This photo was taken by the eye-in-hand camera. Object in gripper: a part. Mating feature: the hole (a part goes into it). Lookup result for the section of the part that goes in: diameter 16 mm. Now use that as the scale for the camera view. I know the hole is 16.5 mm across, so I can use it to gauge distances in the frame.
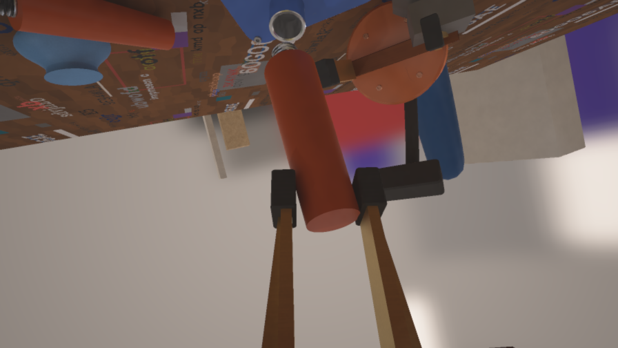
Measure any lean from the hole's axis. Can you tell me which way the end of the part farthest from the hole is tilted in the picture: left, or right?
Right
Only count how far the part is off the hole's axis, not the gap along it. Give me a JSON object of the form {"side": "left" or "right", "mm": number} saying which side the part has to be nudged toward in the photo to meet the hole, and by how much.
{"side": "right", "mm": 1.8}
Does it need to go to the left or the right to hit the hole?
right
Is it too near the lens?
No
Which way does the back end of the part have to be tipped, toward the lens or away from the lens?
Away from the lens
